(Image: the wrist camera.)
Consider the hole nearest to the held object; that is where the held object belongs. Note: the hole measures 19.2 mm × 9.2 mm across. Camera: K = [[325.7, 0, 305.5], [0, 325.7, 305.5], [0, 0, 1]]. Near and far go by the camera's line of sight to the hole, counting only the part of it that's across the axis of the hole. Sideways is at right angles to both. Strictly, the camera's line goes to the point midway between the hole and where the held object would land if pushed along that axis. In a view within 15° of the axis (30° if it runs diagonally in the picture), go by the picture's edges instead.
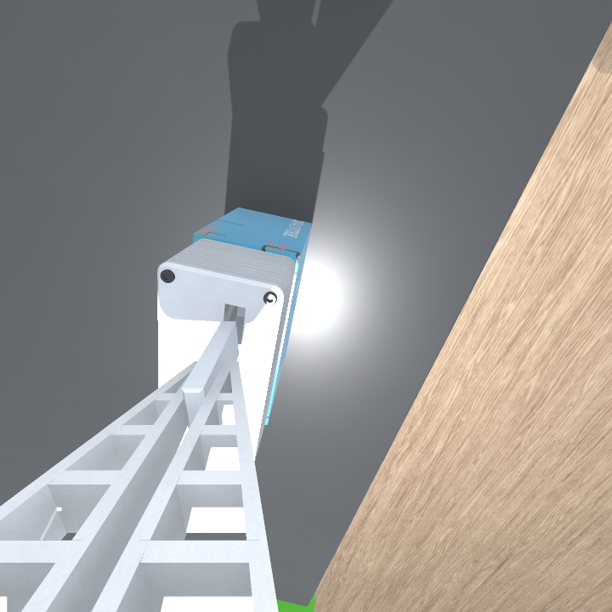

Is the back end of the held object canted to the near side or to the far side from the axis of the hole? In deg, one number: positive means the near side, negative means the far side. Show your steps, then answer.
Tip at (230, 337)
30 mm back along its center line: (212, 375)
If it were straight, that would be at (205, 380)
The difference has a component of 7.2 px to the near side
At about 2.15 px/mm, that's 7.2 / 2.15 = 3.3 mm
Its back end leans asin(3.3 / 30) = 6° that way, so its tip points to the far side
So: +6
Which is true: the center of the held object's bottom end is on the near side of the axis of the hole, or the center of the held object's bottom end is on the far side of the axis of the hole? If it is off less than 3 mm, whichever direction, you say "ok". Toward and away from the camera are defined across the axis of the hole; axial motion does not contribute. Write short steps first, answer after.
Tip at (230, 337), hole at (233, 324)
Gap along the axis ≈ 3.6 mm
Pushed straight in, it lands at (233, 333)
Its miss has a component of 7.6 px to the far side
Scale that way ≈ 1.87 px/mm
Offset = 7.6 / 1.87 = 4.1 mm
So: far side
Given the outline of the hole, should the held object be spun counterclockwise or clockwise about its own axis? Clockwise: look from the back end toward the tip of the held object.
clockwise
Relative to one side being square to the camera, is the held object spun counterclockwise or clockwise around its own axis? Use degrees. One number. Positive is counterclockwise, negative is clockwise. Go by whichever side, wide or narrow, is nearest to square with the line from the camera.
+27
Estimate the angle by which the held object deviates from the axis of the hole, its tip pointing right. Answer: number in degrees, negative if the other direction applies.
-2
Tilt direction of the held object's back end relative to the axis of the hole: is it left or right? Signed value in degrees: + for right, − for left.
+2
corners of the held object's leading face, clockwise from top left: (224, 322), (234, 322), (237, 351), (227, 351)
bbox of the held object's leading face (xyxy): [224, 322, 237, 351]
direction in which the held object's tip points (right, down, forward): [0.00, -0.36, 0.93]
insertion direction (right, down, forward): [0.09, -0.43, 0.90]
